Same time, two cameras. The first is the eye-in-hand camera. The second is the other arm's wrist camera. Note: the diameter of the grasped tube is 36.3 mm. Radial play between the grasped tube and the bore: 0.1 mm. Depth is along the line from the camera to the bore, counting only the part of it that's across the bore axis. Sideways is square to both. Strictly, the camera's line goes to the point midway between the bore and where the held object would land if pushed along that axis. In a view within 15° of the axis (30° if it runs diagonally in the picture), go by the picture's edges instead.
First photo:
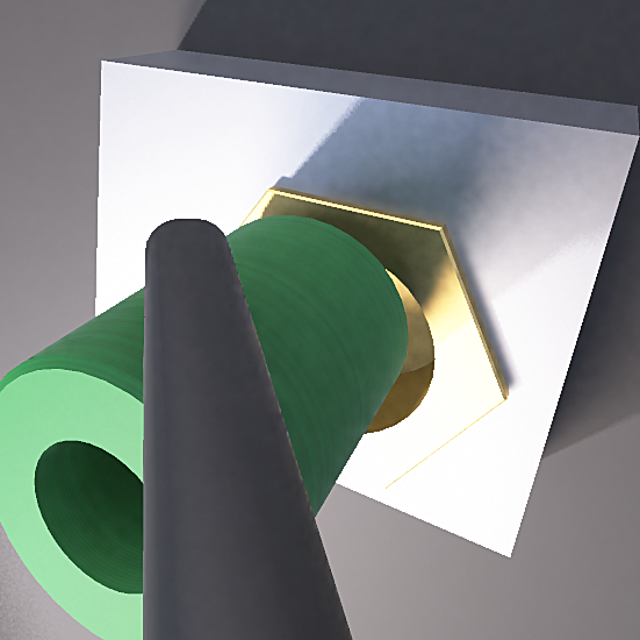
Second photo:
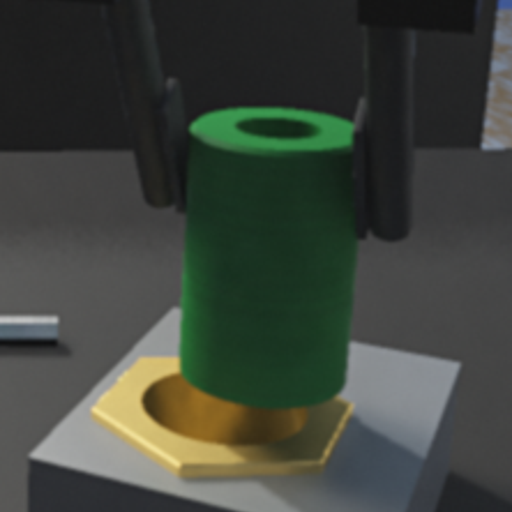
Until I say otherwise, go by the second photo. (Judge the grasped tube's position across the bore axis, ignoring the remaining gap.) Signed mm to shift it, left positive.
7.7 mm

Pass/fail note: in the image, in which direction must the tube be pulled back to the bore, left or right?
Left
